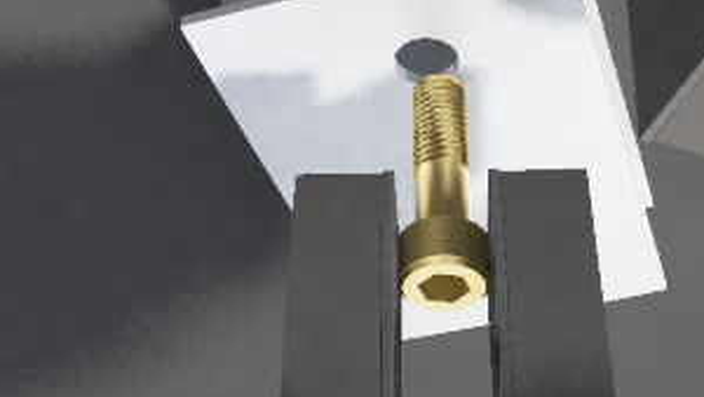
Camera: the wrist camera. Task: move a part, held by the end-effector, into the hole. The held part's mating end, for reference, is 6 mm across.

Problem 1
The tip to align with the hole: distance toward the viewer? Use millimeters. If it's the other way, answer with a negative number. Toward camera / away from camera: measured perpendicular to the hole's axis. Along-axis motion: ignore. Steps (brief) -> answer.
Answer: Tip at (439,91), hole at (426,61)
Gap along the axis ≈ 1.5 mm
Pushed straight in, it lands at (439,81)
Its miss has a component of 20.0 px away from the viewer
Scale that way ≈ 6.37 px/mm
Offset = 20.0 / 6.37 = 3.1 mm
Final answer: +3.1
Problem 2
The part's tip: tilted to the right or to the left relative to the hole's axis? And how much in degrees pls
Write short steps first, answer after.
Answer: Tip at (439,91)
20 mm back along its center line: (442,234)
If it were straight, that would be at (442,234)
The difference has a component of 0.0 px to the left
At about 9.96 px/mm, that's 0.0 / 9.96 = 0.0 mm
Its rear end leans asin(0.0 / 20) = 0° that way
Final answer: 0 degrees
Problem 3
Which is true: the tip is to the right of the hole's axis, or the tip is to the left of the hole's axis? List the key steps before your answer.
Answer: Tip at (439,91), hole at (426,61)
Gap along the axis ≈ 1.5 mm
Pushed straight in, it lands at (439,81)
Its miss has a component of 12.9 px to the right
Scale that way ≈ 9.0 px/mm
Offset = 12.9 / 9.0 = 1.4 mm
Final answer: Right
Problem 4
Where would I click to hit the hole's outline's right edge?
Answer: (459,61)
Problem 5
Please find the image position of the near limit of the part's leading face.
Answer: (439,72)
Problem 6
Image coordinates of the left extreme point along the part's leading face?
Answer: (413,91)
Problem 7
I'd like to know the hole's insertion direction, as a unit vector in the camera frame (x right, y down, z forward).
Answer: [-0.05, -0.68, 0.73]
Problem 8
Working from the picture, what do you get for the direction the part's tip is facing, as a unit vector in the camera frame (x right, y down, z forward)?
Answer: [-0.05, -0.68, 0.73]
